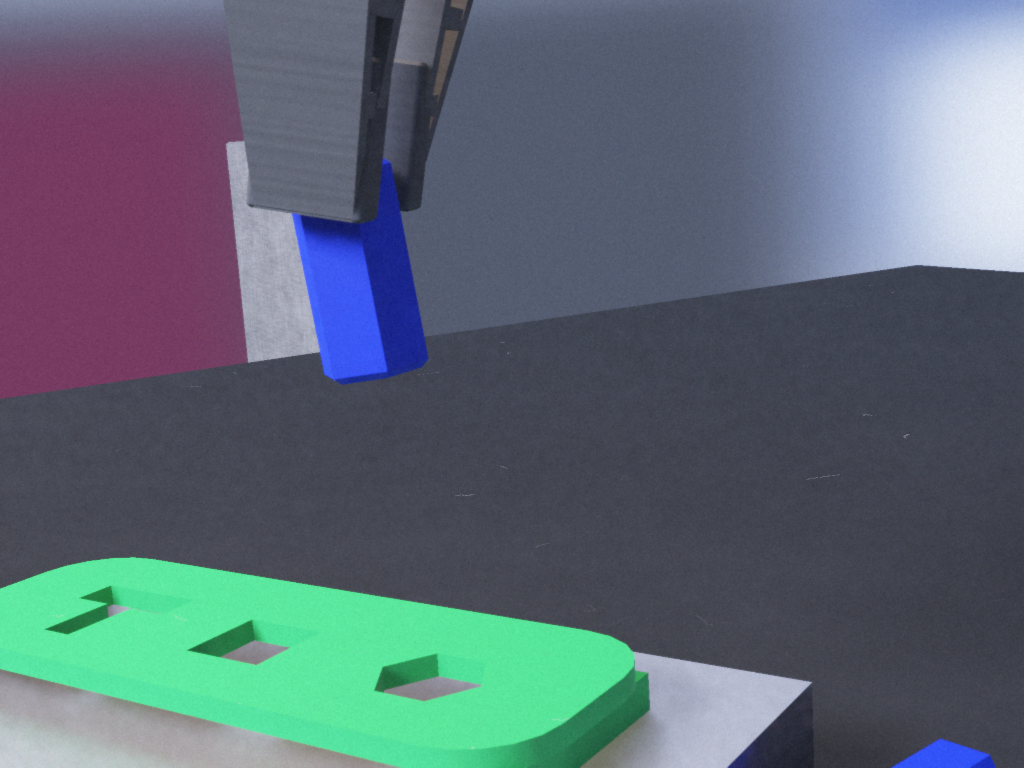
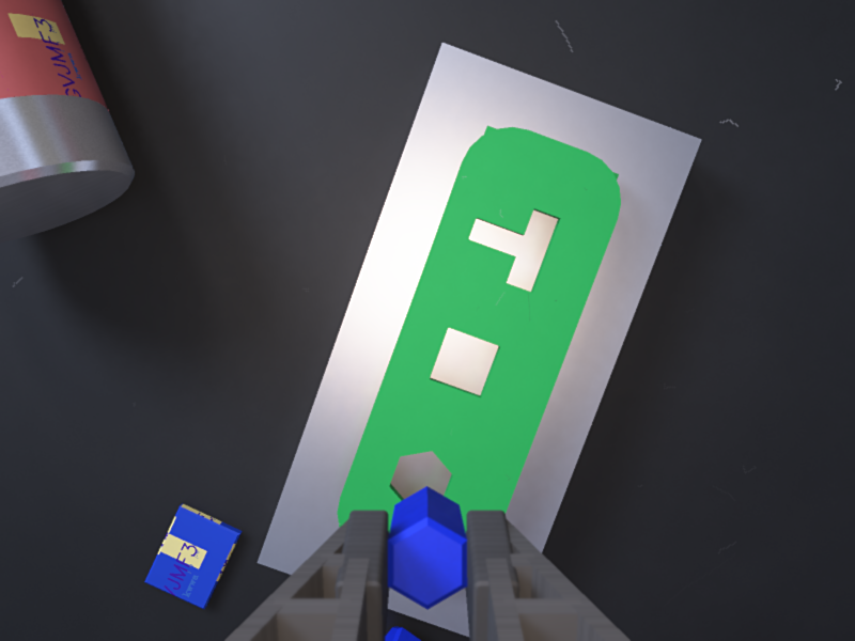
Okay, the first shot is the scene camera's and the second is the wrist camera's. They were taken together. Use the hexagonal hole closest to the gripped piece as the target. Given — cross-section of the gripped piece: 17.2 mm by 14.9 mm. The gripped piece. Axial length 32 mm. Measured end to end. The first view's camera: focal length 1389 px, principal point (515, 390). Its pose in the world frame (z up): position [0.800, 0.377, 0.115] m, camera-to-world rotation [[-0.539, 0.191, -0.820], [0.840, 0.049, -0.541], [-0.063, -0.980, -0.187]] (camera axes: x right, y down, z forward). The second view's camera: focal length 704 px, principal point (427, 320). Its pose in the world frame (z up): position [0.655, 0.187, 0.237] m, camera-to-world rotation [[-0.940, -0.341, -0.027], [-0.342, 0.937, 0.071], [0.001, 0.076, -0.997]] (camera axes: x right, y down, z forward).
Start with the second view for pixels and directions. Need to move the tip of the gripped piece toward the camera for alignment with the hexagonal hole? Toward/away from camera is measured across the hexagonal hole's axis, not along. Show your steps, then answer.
The second view: leading end at (427, 522), hexagonal hole at (421, 481)
The first view: leading end at (377, 373), hexagonal hole at (430, 676)
Let g be the gap along the axis, d the offset away from the second view's camera, and s the offset to the right in the second view
s ≈ 1.7 mm
In the second view it looks 9.3 mm out along the axis: 0.3 g + 0.96 d - 0.01 s = 9.3
In the first view it looks 46.5 mm out along the axis: 0.93 g - 0.12 d + 0.36 s = 46.5
Solving: g = 48.6 mm, d = -5.5 mm
So: No

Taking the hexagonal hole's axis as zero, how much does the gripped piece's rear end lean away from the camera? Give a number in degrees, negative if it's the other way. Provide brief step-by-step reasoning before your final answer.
If it were straight, the gripped piece would be seen about 20° from end-on
It's seen about 14° from end-on
Its rear end leans 20 - 14 = 6° toward the camera, so its leading end points away from the camera
So: -6

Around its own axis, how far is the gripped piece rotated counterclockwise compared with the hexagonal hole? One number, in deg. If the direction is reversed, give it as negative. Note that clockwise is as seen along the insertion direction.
20

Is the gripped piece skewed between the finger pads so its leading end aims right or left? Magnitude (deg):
0°
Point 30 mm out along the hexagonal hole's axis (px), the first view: (416, 494)
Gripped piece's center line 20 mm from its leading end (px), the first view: (352, 246)
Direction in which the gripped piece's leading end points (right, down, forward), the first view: [0.18, 0.97, 0.16]
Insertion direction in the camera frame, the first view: [0.06, 0.98, 0.19]
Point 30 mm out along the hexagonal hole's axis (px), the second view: (420, 516)
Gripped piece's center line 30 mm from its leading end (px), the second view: (427, 561)
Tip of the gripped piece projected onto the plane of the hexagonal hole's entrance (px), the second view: (426, 463)
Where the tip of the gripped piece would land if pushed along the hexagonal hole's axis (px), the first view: (402, 671)

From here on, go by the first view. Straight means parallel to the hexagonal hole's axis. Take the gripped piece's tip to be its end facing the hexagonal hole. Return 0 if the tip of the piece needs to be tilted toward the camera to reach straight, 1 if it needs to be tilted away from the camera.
1
